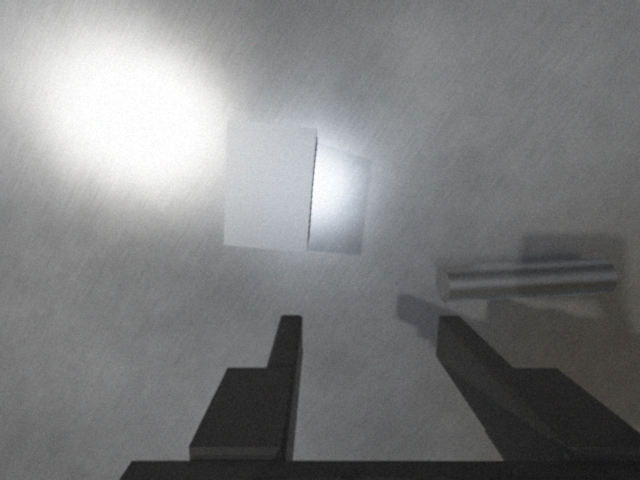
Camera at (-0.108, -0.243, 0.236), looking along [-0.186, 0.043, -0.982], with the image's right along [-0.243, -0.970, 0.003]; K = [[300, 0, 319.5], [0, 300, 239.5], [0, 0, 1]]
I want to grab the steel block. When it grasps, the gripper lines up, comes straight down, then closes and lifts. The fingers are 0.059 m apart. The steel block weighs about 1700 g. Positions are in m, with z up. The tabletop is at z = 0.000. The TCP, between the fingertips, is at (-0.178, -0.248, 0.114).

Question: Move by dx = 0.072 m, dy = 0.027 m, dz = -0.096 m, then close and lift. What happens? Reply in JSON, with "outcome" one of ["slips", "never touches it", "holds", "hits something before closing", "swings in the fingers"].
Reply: {"outcome": "hits something before closing"}

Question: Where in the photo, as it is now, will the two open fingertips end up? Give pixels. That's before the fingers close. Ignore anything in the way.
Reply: (248, 187) and (330, 187)
